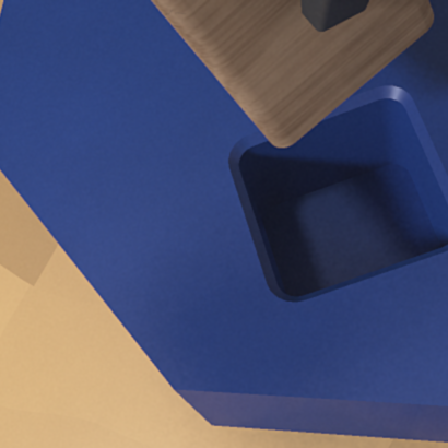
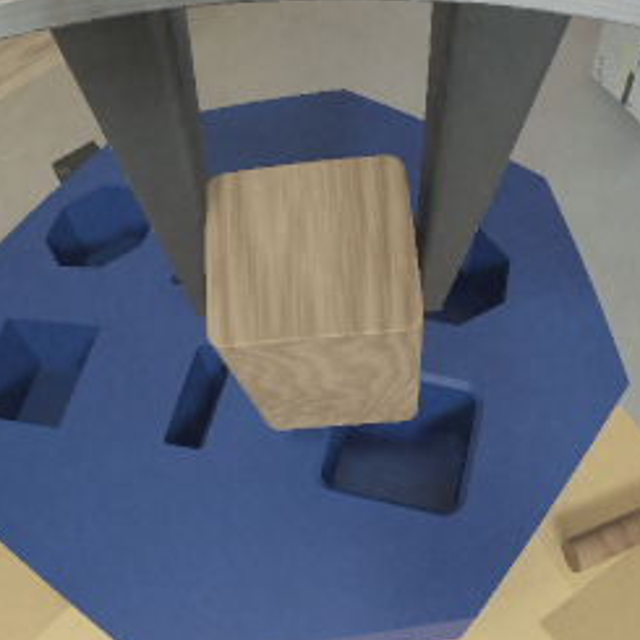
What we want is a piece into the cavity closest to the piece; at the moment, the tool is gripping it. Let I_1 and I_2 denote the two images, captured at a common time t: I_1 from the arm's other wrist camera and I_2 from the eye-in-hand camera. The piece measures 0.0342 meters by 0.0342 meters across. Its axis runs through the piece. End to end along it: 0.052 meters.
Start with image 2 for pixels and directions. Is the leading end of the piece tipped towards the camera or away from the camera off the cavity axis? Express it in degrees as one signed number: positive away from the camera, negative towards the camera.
+12
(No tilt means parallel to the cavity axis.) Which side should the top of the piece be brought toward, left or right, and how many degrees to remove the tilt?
Right, 3°
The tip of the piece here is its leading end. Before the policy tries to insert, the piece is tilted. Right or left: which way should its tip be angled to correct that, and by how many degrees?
Left, 3 degrees
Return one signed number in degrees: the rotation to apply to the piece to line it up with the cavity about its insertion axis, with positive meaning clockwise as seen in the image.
16
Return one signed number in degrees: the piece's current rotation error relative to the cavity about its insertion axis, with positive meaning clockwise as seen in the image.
-16
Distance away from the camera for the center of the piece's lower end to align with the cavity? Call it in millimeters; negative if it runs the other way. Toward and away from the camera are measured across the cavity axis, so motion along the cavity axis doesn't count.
-5
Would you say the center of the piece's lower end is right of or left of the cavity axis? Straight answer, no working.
Left
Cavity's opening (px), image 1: (341, 189)
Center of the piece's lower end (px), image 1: (305, 30)
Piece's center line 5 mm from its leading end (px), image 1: (295, 14)
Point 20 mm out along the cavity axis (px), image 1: (329, 137)
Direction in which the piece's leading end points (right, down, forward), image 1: [0.42, 0.29, 0.86]
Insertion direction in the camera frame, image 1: [0.23, 0.36, 0.90]
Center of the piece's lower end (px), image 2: (337, 354)
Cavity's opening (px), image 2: (401, 433)
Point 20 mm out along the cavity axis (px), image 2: (404, 396)
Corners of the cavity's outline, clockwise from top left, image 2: (349, 362), (480, 390), (456, 512), (316, 480)
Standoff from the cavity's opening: 30 mm
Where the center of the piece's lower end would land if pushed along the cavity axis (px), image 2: (341, 414)
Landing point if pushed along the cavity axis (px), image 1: (325, 121)
